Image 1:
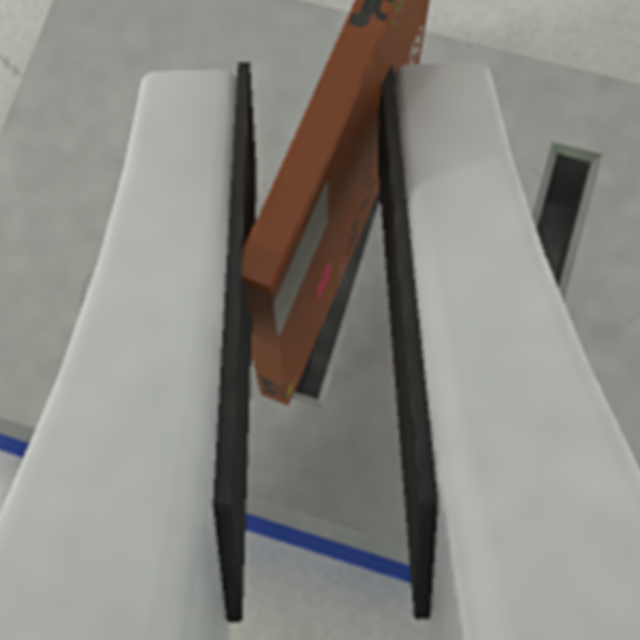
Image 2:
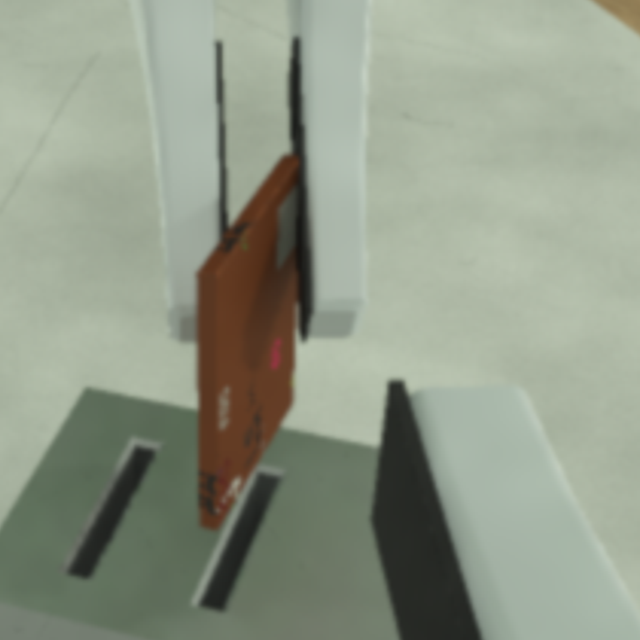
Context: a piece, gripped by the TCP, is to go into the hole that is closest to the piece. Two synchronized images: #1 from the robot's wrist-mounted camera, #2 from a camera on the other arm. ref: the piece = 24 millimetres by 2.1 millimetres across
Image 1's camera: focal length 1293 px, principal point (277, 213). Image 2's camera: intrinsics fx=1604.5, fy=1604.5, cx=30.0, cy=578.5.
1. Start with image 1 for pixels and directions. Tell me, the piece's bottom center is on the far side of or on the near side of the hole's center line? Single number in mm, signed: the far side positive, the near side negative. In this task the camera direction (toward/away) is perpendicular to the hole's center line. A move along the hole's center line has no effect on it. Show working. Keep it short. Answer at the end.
Image 1: bottom at (338, 250), hole at (346, 245)
Image 2: bottom at (248, 464), hole at (241, 534)
Let g be the gap along the axis, d the offset away from image 1's camera, and s the offset to the right in image 1
s ≈ -0.7 mm
In image 1 it looks -0.3 mm out along the axis: 0.28 g + 0.96 d + 0.01 s = -0.3
In image 2 it looks 7.9 mm out along the axis: 0.76 g - 0.64 d - 0.13 s = 7.9
Solving: g = 8.0 mm, d = -2.7 mm
So: -2.7
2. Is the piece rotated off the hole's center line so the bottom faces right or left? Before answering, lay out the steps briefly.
Bottom at (338, 250)
30 mm back along its center line: (345, 84)
If it were straight, that would be at (313, 87)
The difference has a component of 32.2 px right
At about 19.54 px/mm, that's 32.2 / 19.54 = 1.6 mm
Its top leans asin(1.6 / 30) = 3° that way, so its bottom points left
So: left
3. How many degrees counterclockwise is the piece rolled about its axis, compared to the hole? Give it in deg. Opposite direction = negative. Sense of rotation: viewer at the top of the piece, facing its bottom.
-5
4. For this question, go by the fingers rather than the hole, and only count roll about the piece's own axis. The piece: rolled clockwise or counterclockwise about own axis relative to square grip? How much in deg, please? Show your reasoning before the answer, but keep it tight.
Across its bottom, its midline runs from (324, 245) to (351, 255)
Square in the fingers, that would run from (323, 250) to (352, 250)
So it's rolled about 24° clockwise
So: 24 deg clockwise
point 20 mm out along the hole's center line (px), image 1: (335, 158)
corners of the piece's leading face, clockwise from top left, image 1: (384, 105), (410, 114), (288, 406), (260, 395)
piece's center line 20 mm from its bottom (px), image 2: (250, 313)
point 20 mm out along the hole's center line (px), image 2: (253, 391)
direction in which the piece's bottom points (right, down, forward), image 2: [0.08, 0.73, 0.68]
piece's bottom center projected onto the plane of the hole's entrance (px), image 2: (243, 518)
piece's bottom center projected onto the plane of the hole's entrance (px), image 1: (342, 278)
